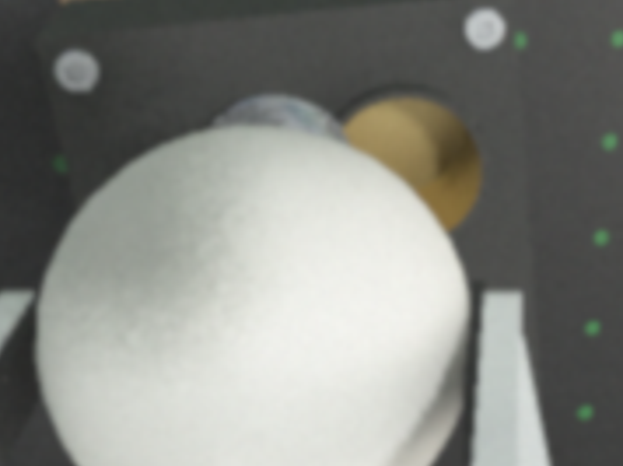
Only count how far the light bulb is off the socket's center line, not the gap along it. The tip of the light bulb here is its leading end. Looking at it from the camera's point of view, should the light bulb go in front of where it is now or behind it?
behind
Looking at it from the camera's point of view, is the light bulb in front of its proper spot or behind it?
front
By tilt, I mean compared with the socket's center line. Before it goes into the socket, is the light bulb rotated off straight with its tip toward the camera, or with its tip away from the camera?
It's rotated with its tip toward the camera.
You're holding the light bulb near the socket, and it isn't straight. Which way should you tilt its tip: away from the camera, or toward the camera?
away
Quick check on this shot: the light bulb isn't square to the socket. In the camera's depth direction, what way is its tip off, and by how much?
Toward the camera, 2°
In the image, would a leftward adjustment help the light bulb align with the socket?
No
